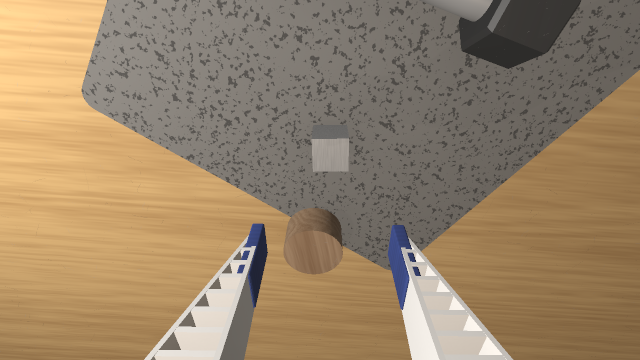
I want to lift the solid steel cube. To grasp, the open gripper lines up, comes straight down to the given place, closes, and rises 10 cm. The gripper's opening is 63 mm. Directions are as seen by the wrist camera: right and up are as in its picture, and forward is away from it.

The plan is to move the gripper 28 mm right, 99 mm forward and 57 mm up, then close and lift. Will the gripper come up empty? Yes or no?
Yes
